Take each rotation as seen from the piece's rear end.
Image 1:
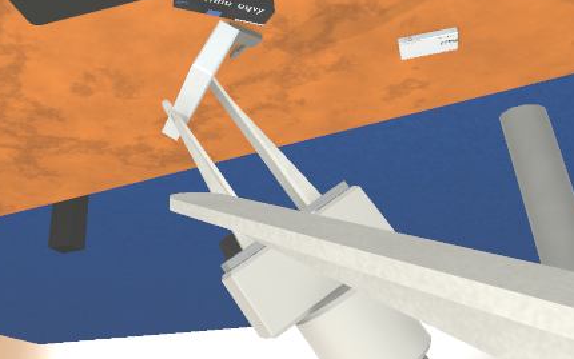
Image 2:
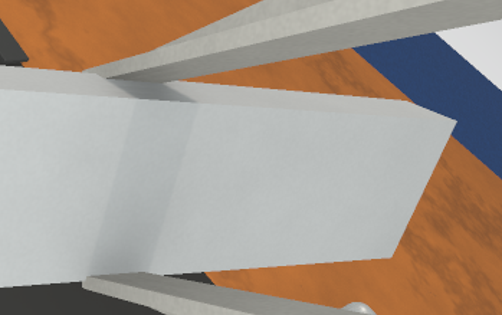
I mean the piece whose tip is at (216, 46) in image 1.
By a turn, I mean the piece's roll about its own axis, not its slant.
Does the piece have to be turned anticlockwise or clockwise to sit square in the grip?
anticlockwise

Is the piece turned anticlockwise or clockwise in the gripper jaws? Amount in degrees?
clockwise, 26°
